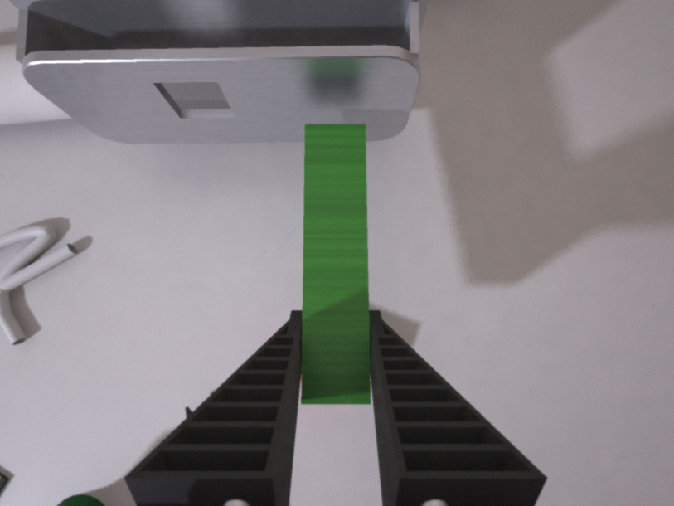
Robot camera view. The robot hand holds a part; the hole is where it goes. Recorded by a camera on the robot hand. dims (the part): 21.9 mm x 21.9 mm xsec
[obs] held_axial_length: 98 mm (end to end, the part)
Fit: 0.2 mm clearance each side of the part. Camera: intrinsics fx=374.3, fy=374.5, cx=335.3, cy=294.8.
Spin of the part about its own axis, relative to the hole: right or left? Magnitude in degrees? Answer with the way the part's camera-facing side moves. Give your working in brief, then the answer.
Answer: Across its tip, its midline runs from (307, 141) to (363, 141)
Matched to the hole, that would run from (307, 141) to (363, 140)
So it's rolled about 1° right
Answer: right, 1°
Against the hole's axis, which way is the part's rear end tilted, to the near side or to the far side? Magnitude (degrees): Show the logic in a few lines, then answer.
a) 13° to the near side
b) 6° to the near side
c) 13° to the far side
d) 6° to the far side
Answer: If it were straight, the part would be seen about 63° from end-on
It's seen about 57° from end-on
Its rear end leans 63 - 57 = 6° to the near side, so its tip points to the far side
Answer: b
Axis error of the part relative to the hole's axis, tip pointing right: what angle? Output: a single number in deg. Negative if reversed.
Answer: 1
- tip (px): (335, 141)
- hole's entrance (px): (197, 101)
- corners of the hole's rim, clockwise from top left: (152, 82), (217, 81), (235, 117), (180, 118)
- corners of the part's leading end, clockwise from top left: (304, 123), (365, 123), (361, 156), (309, 156)
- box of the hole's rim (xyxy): [152, 81, 235, 118]
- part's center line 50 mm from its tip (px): (335, 265)
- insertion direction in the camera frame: [0.00, -1.00, 0.08]
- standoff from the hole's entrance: 11.0 mm
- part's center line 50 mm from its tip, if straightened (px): (335, 268)
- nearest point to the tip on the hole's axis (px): (196, 130)
